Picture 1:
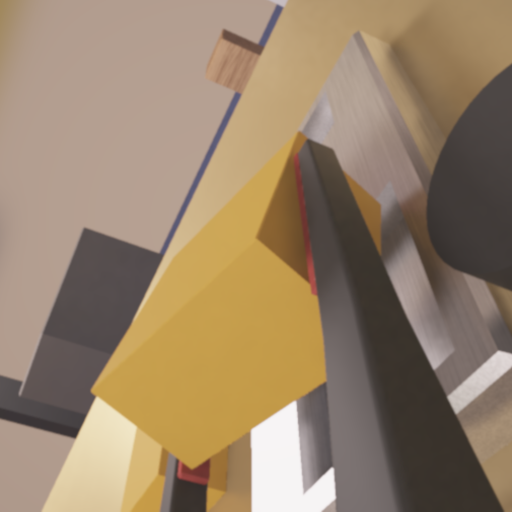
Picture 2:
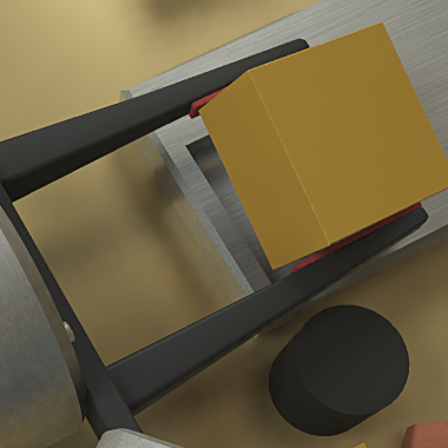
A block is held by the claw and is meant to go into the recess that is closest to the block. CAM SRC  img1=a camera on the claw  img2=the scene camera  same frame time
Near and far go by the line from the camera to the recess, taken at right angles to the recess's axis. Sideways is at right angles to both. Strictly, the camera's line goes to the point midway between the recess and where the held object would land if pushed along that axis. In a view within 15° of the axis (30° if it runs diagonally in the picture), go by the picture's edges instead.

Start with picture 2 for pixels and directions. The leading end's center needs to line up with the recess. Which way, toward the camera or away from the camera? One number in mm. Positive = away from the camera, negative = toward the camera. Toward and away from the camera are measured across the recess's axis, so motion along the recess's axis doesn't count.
+4
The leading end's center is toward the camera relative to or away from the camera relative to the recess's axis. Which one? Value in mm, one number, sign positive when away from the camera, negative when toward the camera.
-4
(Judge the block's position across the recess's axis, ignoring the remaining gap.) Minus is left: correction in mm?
2 mm
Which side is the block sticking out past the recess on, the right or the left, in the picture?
left
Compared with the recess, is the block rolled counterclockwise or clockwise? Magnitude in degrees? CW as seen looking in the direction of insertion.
0°
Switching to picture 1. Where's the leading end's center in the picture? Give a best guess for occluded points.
(294, 327)
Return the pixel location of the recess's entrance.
(348, 330)
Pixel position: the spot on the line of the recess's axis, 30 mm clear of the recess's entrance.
(204, 280)
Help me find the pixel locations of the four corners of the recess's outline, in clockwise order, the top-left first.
(390, 180), (454, 350), (303, 496), (288, 318)
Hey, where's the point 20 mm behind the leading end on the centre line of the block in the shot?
(211, 257)
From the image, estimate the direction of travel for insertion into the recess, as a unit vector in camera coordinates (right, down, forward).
[0.92, 0.34, 0.21]
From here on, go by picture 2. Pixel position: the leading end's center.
(299, 163)
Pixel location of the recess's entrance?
(300, 178)
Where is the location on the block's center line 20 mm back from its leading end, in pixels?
(351, 132)
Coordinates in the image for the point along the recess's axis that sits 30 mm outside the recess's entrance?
(336, 118)
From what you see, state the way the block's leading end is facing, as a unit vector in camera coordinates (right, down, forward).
[-0.35, 0.16, 0.92]
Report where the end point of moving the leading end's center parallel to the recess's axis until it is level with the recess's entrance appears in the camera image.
(286, 185)
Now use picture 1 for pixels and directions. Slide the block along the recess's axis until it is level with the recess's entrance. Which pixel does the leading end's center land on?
(352, 347)
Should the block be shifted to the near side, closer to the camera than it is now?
No
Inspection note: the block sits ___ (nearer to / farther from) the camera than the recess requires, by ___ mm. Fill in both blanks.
Nearer to, 3 mm
